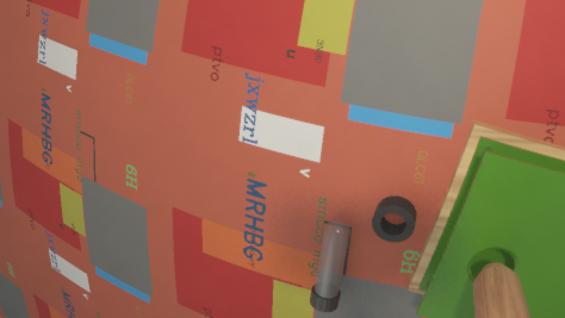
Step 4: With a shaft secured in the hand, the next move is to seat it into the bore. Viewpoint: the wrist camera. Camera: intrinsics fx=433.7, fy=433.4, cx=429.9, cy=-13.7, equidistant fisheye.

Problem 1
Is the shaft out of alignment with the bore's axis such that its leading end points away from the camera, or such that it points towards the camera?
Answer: Away
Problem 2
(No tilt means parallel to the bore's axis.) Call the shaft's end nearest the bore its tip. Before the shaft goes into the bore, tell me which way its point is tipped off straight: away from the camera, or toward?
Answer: Away
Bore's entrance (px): x=493, y=268
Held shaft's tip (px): x=494, y=273
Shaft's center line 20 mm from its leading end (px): x=498, y=294
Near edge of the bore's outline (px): x=489, y=251
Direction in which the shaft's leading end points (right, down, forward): [0.05, 0.14, 0.99]
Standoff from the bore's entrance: 4.2 mm
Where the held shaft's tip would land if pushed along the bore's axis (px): x=493, y=268
